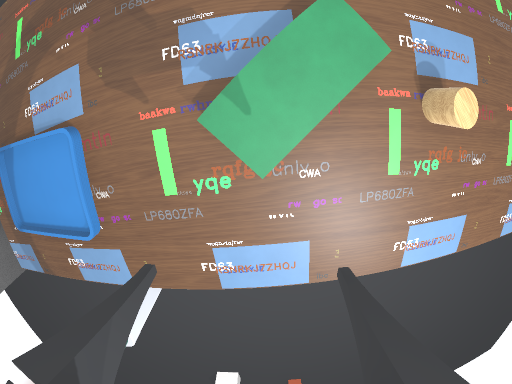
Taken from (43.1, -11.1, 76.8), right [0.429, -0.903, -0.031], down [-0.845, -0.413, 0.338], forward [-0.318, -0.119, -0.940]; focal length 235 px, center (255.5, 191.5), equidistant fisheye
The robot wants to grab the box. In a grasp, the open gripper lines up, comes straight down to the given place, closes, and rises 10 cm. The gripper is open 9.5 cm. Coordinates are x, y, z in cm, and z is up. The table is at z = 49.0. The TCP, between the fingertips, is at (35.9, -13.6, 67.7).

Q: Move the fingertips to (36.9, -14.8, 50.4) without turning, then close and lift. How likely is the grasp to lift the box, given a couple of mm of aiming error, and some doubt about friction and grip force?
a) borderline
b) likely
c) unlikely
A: c
